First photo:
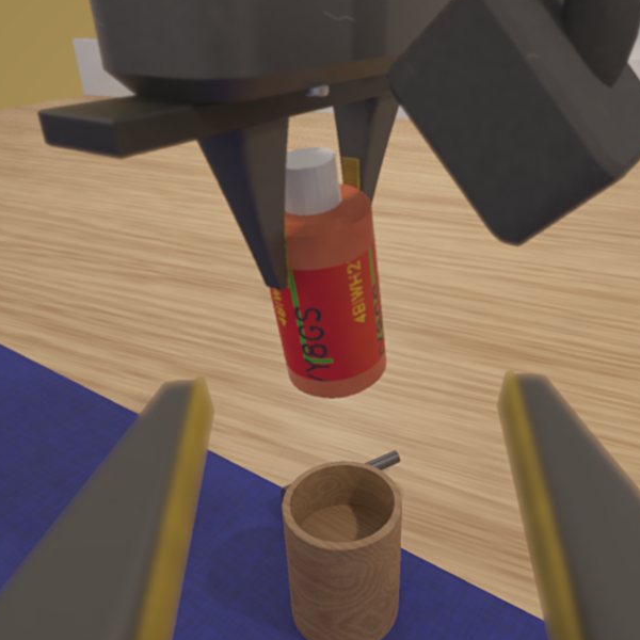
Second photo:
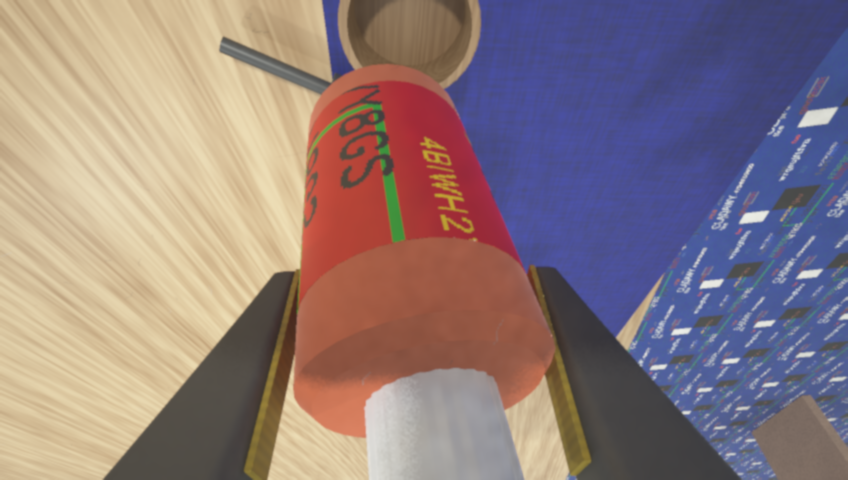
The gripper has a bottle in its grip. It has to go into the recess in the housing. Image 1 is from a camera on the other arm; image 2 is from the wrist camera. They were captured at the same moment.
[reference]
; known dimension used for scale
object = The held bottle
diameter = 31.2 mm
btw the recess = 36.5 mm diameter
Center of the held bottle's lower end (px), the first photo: [338, 370]
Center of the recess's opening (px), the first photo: [342, 500]
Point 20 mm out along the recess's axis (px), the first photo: [341, 456]
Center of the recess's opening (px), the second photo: [409, 31]
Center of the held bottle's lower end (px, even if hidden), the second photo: [385, 133]
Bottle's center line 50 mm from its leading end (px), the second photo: [422, 347]
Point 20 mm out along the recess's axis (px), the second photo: [410, 58]
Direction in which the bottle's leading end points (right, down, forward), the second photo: [-0.16, -0.73, 0.66]
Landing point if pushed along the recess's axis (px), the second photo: [391, 45]
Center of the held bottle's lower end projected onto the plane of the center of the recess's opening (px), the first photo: [341, 486]
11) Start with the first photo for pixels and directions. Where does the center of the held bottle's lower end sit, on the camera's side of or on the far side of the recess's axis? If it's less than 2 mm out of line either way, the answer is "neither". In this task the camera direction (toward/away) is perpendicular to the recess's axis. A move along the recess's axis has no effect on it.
Far side
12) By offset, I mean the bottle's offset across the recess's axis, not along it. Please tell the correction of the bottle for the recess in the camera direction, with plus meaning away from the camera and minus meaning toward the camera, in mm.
-6.8 mm
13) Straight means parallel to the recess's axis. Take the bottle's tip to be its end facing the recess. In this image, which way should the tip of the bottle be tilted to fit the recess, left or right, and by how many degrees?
Left, 6 degrees
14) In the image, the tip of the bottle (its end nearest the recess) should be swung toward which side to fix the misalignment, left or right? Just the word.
left
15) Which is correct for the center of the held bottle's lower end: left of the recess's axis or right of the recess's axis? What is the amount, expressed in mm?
Left, 0.1 mm
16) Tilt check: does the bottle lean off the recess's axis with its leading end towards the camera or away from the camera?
Away
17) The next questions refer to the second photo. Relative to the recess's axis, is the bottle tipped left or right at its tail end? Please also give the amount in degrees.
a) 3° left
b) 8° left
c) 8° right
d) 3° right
c
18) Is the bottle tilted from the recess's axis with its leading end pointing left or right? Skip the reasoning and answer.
Left
